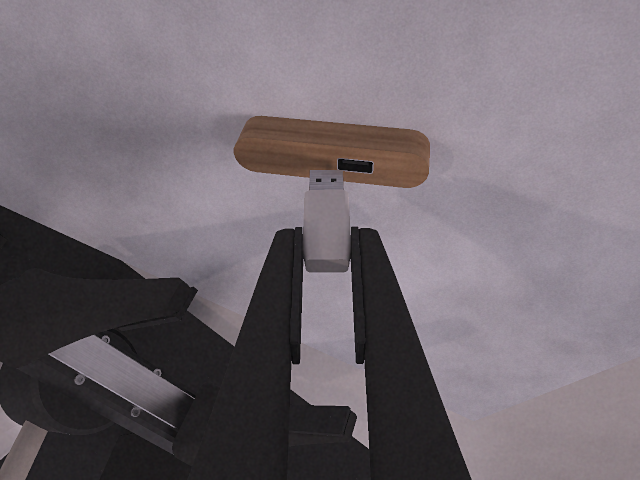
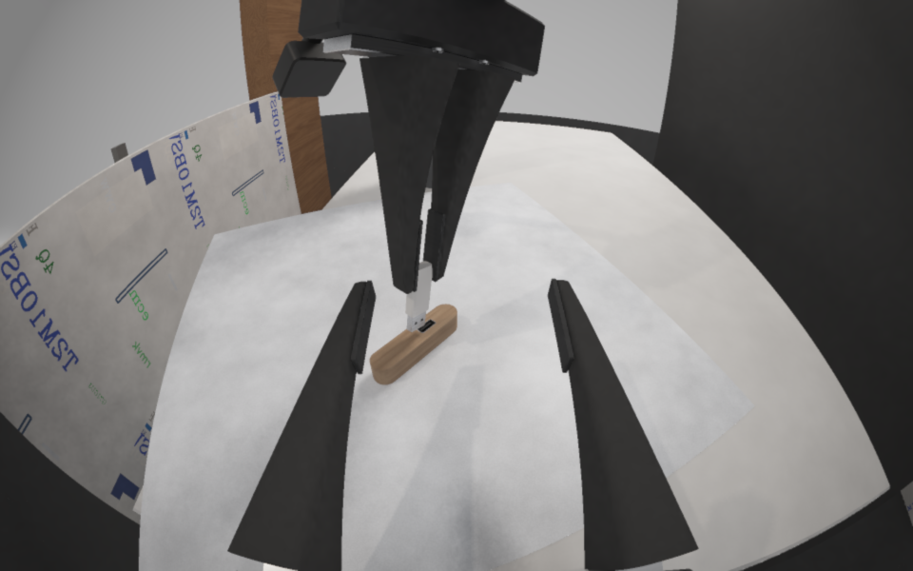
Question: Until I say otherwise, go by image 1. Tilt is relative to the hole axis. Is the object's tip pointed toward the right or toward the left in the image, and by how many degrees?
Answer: Toward the left, 10°

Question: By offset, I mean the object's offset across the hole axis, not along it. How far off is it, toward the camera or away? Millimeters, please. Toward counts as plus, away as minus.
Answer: -2 mm

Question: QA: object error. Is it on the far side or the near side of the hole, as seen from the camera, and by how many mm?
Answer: Far side, 2 mm

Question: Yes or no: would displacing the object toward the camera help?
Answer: Yes

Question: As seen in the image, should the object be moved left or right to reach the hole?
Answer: Right

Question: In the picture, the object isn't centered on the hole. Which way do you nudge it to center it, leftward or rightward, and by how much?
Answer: Rightward, 10 mm

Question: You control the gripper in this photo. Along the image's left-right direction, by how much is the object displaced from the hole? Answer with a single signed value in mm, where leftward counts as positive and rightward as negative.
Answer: +10 mm
